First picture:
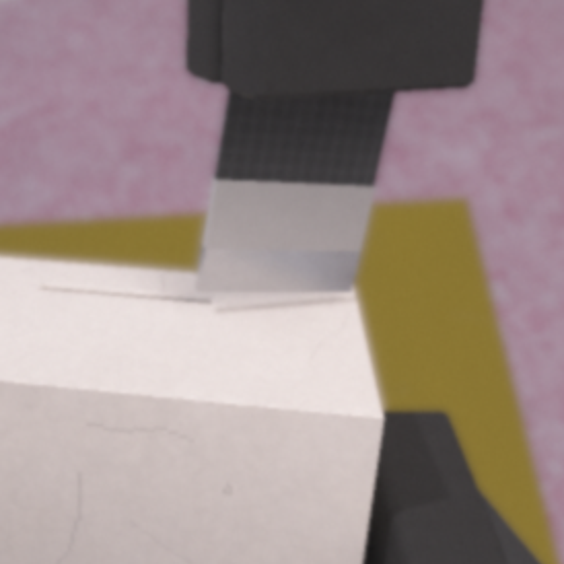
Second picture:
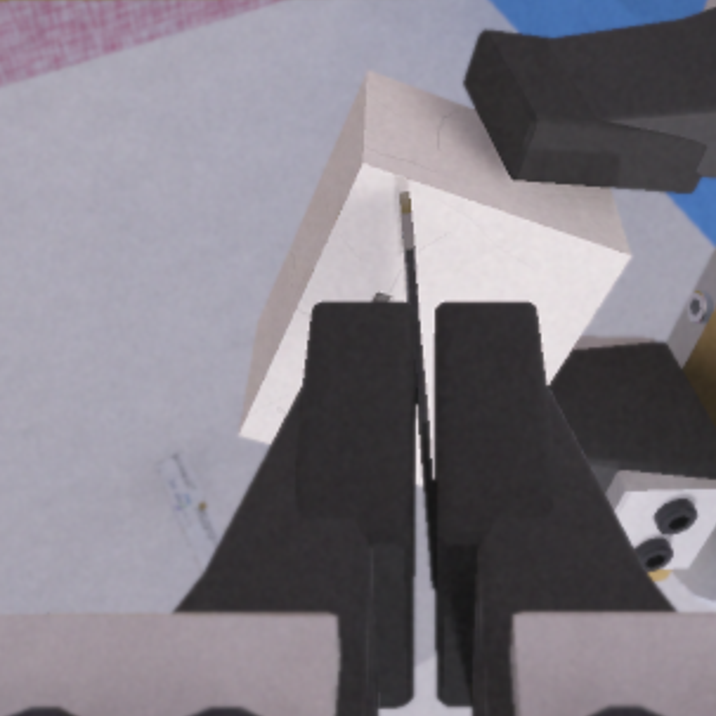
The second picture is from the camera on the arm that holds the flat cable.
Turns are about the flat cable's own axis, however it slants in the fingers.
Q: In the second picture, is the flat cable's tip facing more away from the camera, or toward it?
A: away
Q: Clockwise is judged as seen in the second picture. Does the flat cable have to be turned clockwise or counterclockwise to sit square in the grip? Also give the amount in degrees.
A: clockwise, 2.7°
